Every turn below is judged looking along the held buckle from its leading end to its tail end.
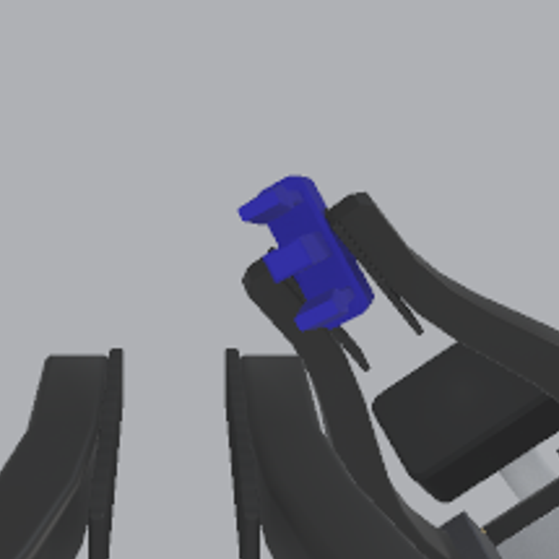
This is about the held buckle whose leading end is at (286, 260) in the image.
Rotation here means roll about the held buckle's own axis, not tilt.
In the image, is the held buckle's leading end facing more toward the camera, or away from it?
Toward
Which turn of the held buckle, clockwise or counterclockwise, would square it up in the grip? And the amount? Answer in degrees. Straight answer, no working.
8° counterclockwise
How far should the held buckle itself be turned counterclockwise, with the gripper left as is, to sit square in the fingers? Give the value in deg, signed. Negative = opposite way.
8
